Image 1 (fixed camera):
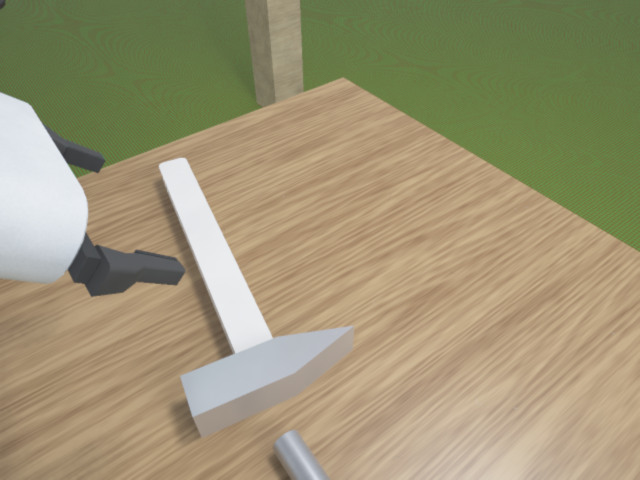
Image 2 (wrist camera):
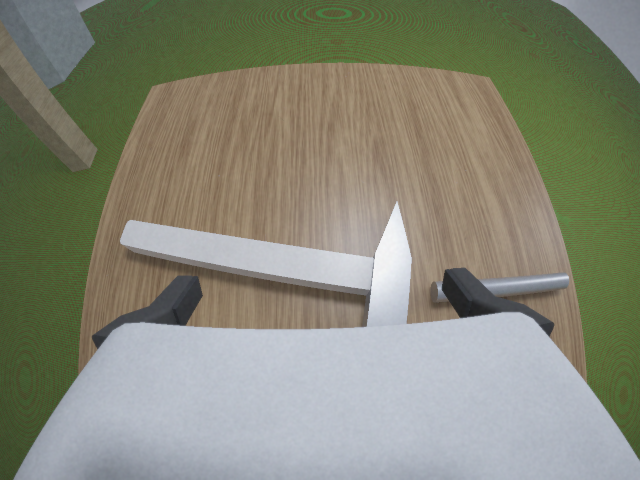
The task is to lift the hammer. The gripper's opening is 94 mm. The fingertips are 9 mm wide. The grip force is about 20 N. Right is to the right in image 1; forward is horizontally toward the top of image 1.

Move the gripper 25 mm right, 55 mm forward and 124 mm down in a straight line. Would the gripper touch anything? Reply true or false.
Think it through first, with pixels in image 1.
Path of the gripper's tip: (133, 210) to (230, 283)
Height above the table: 138 mm to 14 mm
After 126 mm, a finger hits the hammer at (191, 245).
Answer: true
